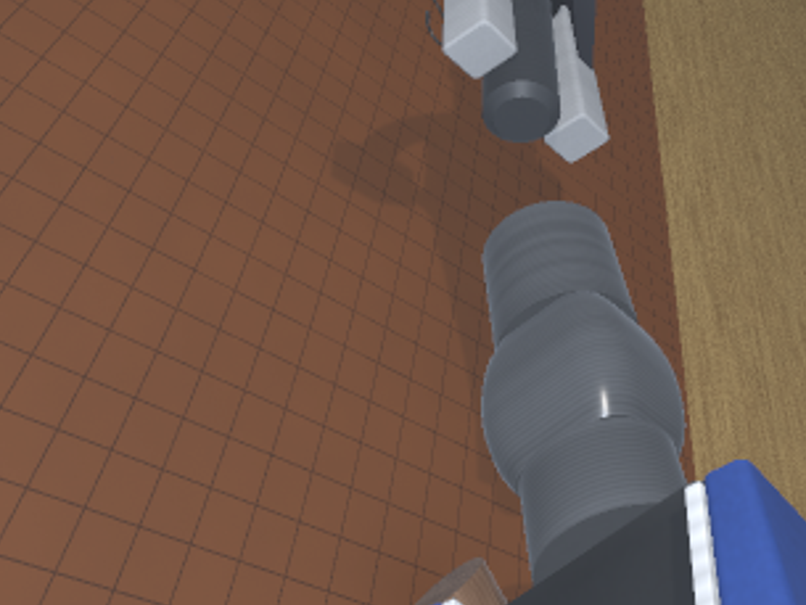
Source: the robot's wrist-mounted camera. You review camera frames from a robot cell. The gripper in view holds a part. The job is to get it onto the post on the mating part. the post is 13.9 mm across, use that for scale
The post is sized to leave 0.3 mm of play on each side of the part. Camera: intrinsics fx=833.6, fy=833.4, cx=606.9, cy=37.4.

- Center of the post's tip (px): (521, 119)
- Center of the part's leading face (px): (546, 250)
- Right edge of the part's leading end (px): (609, 241)
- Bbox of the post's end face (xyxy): [493, 97, 550, 141]
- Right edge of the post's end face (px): (550, 117)
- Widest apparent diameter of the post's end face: 57 px
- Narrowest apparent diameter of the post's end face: 44 px
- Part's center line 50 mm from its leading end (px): (627, 594)
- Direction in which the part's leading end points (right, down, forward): [-0.22, -0.47, 0.86]
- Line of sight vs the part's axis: 43°
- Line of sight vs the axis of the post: 39°
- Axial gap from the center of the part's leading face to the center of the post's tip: 27.0 mm
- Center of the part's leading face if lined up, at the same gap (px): (525, 234)
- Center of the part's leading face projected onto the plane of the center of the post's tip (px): (539, 135)

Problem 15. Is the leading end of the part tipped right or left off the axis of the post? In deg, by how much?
Left, 7°

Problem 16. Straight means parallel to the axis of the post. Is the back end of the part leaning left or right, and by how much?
Right, 7°

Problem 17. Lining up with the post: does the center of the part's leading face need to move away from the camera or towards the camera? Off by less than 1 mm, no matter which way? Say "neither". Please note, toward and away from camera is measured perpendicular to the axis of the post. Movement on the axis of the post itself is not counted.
Towards

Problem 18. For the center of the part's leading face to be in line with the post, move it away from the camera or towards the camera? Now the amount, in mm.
Towards, 3.8 mm

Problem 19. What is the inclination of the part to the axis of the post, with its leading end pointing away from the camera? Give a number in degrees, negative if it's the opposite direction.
5

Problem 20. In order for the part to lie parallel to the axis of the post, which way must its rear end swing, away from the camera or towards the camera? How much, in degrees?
Away, 5°
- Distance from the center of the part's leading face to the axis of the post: 4.9 mm
